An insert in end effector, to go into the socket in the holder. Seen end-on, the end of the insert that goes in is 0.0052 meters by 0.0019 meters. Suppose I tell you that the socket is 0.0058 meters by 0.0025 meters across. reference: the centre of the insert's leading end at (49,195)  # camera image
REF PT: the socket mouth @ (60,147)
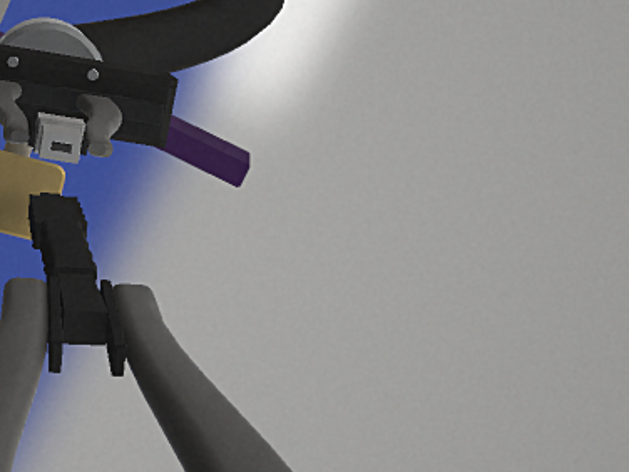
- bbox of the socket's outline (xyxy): [50, 141, 71, 153]
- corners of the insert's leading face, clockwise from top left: (41,192), (58,193), (57,199), (40,198)
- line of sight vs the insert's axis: 14°
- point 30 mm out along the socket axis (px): (65,168)
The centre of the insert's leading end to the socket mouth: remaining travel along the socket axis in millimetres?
Hard to tell from nearly end-on: probably 16 to 44 mm. A look from the side would help.
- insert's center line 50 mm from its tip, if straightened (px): (56,250)
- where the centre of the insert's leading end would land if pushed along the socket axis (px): (47,174)
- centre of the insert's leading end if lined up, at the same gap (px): (64,166)
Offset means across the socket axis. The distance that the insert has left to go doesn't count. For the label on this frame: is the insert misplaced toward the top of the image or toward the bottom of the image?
Bottom
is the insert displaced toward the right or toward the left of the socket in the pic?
toward the left
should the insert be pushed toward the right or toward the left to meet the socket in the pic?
toward the right
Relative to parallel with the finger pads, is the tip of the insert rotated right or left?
left
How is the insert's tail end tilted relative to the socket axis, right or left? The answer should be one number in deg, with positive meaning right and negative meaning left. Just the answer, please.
2
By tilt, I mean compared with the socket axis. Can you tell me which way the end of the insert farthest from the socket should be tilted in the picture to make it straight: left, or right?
Left
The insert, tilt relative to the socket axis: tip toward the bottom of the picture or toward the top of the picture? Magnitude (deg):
0°
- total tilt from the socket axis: 2°
